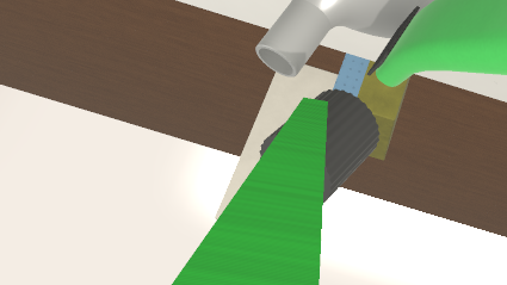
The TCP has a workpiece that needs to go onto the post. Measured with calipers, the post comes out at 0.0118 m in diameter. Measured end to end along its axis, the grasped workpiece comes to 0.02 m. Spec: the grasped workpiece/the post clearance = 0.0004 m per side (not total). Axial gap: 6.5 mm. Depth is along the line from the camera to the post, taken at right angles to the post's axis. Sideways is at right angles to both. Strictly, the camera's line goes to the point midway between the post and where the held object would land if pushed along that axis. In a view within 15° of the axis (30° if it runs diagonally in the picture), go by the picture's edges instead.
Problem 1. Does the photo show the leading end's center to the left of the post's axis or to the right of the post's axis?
Right
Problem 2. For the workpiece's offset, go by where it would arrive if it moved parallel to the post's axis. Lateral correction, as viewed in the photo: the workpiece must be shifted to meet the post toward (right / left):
Left
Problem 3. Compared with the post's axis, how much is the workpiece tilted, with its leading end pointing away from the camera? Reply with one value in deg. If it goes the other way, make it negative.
21.9
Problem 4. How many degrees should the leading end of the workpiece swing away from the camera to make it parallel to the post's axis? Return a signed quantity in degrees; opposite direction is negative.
-21.9
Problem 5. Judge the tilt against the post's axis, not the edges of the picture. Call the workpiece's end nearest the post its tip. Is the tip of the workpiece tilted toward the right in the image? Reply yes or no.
yes
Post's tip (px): (275, 61)
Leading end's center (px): (345, 123)
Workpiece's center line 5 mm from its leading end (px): (333, 134)
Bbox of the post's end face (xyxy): [255, 45, 296, 77]
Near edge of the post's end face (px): (280, 53)
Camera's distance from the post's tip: 16.2 cm
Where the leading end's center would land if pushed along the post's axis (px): (359, 101)
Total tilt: 24.7°
